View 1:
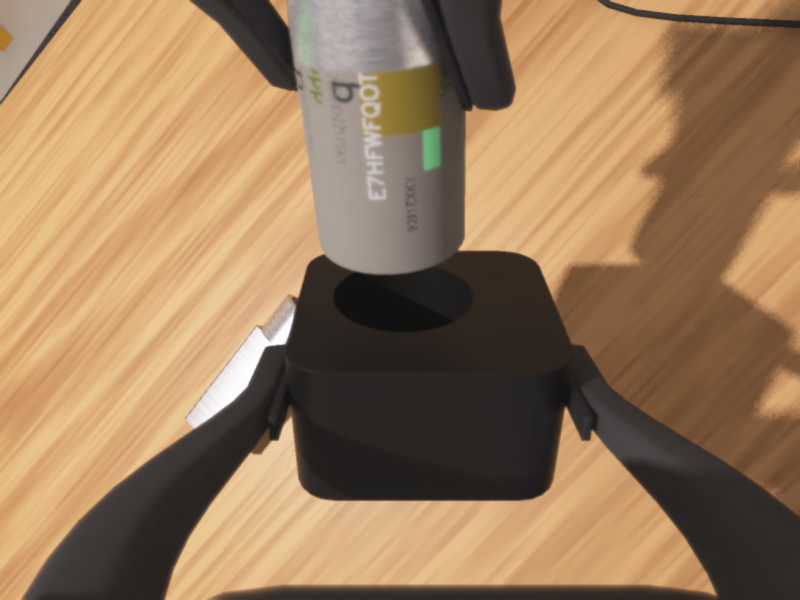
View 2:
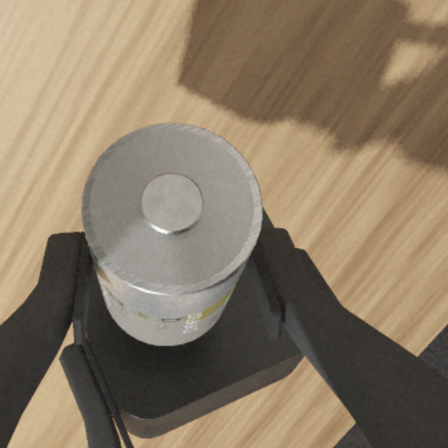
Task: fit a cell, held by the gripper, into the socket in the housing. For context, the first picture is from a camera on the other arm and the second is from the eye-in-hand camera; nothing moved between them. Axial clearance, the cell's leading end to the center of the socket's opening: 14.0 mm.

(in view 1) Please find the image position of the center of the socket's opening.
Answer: (403, 294)
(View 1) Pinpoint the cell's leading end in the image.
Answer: (392, 236)
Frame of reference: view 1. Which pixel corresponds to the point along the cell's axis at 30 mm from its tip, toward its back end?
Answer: (381, 65)
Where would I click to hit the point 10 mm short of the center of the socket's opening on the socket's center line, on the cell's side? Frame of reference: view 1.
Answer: (403, 248)
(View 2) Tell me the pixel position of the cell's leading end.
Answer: (165, 282)
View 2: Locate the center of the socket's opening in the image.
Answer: (165, 285)
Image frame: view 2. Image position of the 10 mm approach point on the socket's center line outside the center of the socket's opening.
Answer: (166, 269)
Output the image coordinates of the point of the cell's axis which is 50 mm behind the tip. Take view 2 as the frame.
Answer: (171, 205)
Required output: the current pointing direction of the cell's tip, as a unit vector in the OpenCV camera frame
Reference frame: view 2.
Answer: [0.03, 0.31, 0.95]
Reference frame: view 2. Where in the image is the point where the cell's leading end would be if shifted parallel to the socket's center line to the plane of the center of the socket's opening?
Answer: (164, 303)
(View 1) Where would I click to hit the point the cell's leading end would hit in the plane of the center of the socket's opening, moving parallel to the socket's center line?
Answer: (392, 303)
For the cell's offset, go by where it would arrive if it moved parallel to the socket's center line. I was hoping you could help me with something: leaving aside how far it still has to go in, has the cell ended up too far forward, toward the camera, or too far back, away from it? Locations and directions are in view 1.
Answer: forward
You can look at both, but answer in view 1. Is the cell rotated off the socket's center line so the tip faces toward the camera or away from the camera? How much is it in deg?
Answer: away, 6 deg
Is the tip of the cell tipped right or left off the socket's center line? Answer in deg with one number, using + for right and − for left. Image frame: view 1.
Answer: 3
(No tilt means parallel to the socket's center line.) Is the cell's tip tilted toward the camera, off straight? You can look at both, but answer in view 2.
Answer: No.
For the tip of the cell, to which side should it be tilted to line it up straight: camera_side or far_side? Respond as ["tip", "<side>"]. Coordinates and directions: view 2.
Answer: ["tip", "camera_side"]
